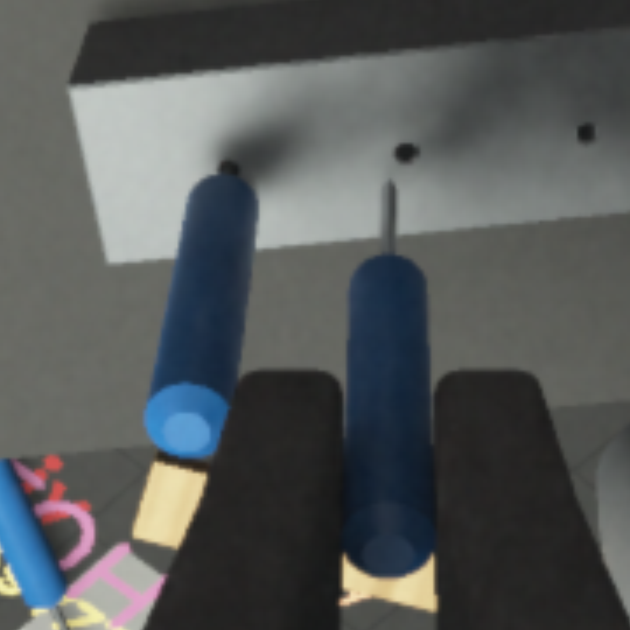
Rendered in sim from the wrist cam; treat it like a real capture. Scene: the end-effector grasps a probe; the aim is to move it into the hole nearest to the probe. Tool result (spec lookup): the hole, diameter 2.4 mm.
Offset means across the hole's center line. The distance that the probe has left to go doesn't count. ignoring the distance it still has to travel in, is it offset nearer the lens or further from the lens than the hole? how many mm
further from the lens, 2.7 mm

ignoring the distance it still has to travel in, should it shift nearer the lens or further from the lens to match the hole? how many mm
nearer the lens, 2.7 mm

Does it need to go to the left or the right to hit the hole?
right
